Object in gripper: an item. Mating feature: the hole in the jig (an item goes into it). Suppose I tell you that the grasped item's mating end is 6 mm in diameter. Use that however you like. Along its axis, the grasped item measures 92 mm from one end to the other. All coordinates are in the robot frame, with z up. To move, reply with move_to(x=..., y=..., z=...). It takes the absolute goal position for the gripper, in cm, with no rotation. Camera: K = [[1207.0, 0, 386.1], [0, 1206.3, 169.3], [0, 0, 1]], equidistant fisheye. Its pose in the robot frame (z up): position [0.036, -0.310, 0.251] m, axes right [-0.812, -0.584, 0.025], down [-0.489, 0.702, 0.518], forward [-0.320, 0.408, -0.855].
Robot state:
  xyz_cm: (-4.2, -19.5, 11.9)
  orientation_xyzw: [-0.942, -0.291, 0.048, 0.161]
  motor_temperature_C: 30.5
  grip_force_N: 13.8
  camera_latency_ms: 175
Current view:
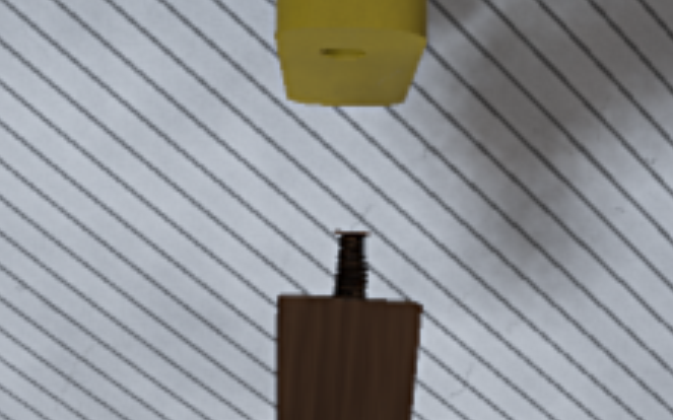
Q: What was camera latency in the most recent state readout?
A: 175 ms
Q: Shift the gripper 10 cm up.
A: move_to(x=-4.2, y=-19.5, z=21.9)
